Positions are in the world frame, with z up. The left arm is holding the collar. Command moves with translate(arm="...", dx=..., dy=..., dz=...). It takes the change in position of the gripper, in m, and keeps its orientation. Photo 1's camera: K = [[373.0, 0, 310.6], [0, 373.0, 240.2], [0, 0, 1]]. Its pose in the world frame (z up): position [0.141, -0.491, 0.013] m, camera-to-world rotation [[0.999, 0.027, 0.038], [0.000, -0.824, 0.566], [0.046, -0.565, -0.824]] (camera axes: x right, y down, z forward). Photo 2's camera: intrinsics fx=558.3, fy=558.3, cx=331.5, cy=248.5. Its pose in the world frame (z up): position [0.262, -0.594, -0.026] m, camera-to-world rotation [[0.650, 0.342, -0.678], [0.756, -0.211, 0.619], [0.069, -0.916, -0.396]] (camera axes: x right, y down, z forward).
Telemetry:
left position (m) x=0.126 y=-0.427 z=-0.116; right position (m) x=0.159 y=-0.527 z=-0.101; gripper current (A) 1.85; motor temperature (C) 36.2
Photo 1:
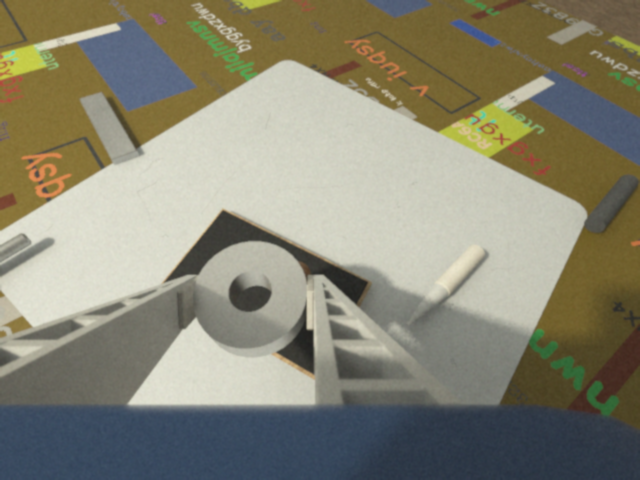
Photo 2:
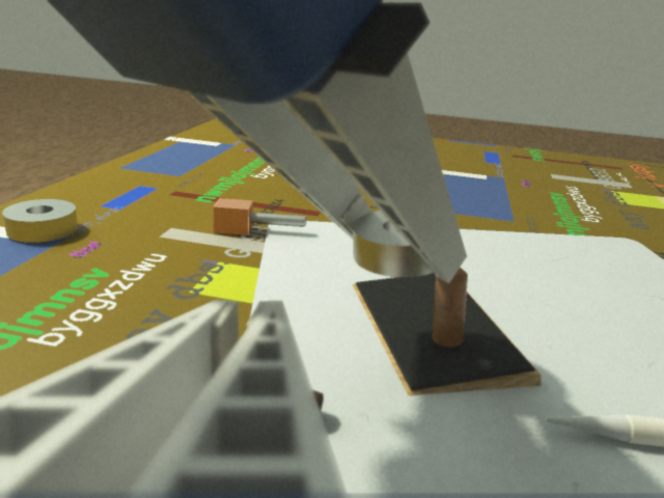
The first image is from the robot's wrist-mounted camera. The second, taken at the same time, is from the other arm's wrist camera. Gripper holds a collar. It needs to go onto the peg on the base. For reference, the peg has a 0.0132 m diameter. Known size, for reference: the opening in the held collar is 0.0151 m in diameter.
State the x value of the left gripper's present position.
0.126 m

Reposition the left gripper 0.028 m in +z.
translate(arm="left", dx=0.000, dy=0.000, dz=0.028)
